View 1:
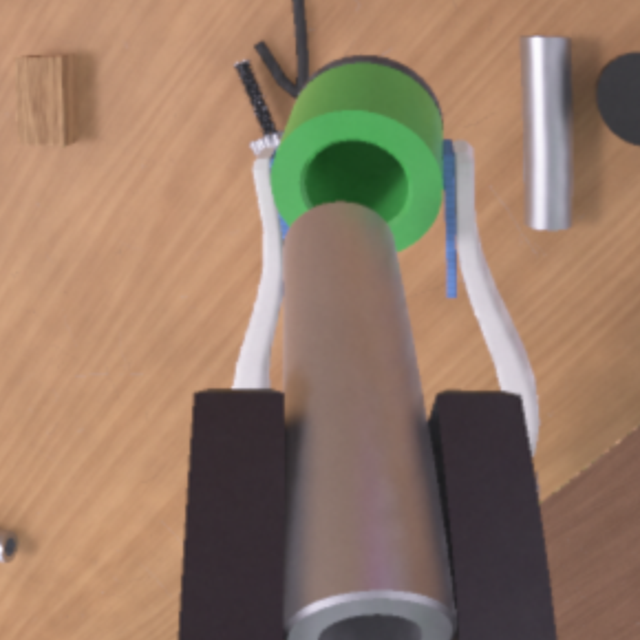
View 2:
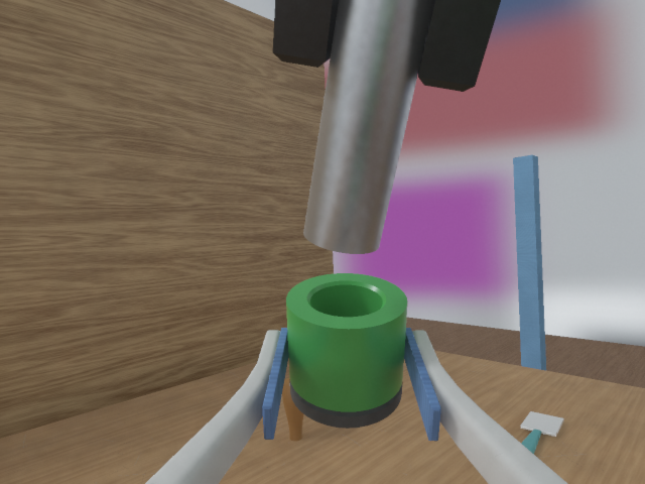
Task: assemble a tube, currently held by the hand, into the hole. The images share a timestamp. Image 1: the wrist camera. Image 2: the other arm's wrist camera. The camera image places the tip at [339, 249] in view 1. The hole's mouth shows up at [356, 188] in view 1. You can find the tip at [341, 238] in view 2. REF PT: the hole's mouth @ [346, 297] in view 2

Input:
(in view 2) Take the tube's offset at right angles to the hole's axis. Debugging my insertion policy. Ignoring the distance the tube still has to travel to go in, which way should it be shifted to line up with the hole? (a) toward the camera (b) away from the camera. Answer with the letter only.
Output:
b

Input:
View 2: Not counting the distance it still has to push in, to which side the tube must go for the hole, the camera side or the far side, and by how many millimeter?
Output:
To the far side, 2.2 mm.

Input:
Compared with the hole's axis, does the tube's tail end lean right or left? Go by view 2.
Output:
Right

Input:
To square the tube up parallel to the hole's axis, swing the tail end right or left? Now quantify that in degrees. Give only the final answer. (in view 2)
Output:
Left, 10°
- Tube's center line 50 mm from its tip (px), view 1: [359, 469]
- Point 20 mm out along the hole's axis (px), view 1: [345, 245]
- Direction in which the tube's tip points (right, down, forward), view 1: [0.03, -0.75, 0.66]
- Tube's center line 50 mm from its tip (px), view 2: [381, 26]
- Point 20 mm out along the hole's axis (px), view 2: [347, 229]
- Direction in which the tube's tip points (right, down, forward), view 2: [-0.16, 0.92, 0.35]
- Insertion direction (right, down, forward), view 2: [0.01, 0.94, 0.33]
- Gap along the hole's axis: 18.1 mm
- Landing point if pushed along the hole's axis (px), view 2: [341, 300]
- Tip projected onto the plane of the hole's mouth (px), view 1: [349, 198]

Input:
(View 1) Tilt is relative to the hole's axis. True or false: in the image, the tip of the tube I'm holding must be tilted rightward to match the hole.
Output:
True

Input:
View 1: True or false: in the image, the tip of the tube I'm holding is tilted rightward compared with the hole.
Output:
False
